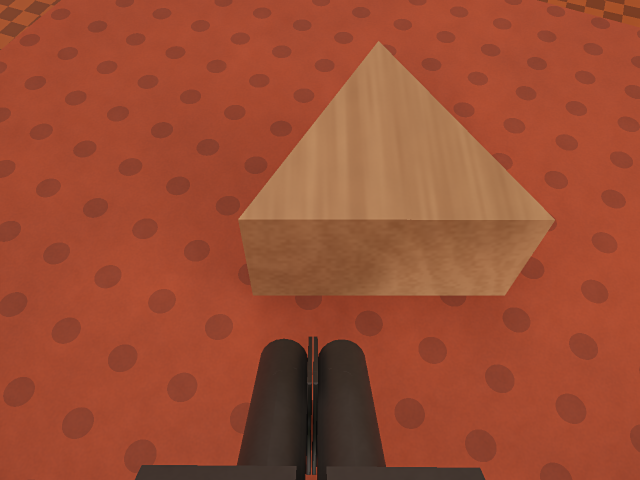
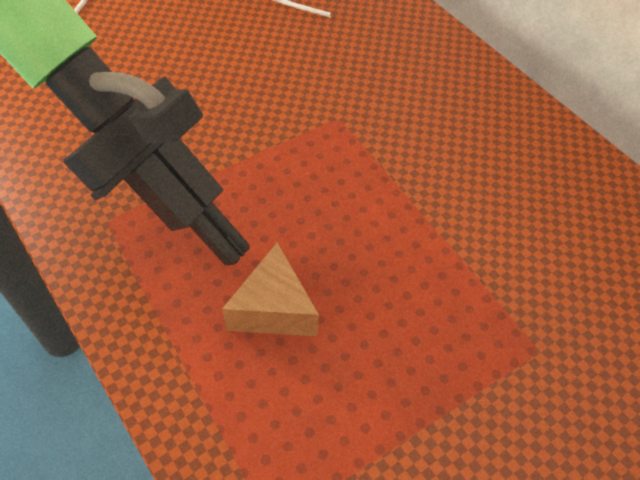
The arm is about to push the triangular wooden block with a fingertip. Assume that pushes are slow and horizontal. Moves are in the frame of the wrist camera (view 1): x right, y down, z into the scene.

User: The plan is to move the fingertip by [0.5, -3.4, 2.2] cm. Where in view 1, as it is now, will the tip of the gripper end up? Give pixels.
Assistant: [329, 236]

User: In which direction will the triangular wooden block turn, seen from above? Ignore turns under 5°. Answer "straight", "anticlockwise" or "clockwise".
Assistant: clockwise

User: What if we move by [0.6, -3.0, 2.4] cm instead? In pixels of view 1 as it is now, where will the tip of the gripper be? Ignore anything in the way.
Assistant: [334, 251]

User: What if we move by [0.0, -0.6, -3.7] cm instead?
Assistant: [309, 396]
